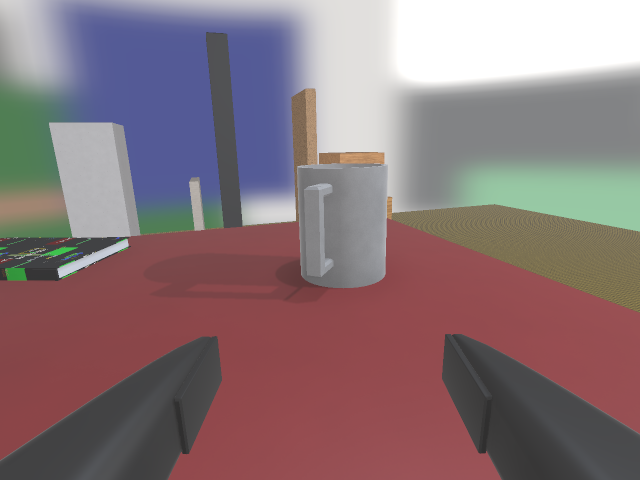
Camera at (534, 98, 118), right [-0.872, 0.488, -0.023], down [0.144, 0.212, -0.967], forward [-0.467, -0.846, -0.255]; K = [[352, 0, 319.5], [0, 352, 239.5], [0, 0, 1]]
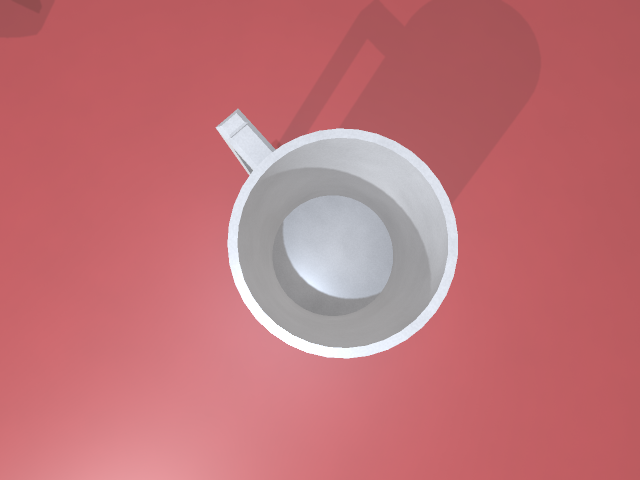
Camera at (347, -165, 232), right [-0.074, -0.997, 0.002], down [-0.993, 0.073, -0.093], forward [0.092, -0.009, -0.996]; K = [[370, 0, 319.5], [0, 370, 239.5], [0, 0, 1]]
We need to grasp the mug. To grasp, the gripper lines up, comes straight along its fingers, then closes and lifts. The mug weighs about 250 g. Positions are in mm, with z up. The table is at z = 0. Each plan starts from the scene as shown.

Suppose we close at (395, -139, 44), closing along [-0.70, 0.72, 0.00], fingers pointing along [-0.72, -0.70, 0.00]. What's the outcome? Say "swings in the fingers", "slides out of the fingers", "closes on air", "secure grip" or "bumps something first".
secure grip

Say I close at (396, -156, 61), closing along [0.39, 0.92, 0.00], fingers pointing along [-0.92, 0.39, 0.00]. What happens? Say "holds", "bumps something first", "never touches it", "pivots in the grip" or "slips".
bumps something first

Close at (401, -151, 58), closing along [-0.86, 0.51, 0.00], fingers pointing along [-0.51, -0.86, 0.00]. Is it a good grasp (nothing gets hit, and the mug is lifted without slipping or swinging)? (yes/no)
yes

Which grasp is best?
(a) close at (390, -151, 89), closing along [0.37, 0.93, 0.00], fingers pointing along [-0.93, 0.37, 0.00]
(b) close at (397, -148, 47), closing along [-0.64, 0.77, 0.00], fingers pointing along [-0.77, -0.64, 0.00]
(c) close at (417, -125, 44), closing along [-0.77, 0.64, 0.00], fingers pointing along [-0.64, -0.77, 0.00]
(b)

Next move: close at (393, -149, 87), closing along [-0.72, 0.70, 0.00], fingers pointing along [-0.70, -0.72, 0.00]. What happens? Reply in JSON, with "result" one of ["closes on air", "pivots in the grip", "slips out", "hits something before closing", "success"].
{"result": "success"}

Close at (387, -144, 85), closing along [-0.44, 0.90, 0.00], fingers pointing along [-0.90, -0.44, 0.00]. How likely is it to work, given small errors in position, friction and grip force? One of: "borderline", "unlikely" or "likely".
likely

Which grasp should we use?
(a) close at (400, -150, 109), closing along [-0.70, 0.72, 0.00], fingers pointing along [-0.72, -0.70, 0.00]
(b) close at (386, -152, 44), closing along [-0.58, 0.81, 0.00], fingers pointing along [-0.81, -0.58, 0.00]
(b)
